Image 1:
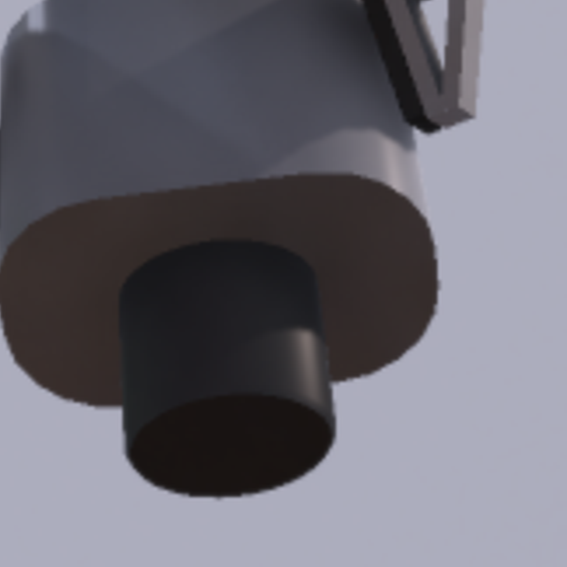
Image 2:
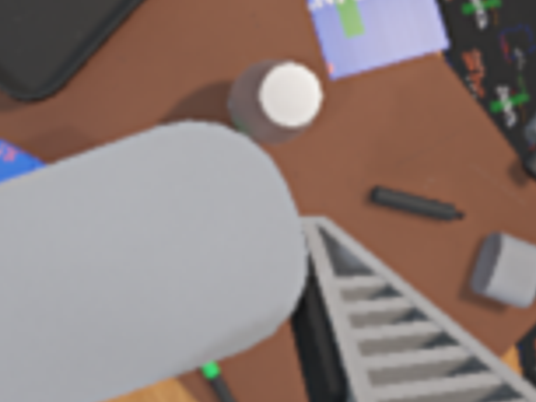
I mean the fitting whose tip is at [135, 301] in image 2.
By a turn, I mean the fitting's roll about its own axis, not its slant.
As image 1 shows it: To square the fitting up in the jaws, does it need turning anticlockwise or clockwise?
Anticlockwise
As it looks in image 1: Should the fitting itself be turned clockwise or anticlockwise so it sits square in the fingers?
Anticlockwise
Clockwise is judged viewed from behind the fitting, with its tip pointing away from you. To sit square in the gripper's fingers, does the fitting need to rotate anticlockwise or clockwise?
Clockwise
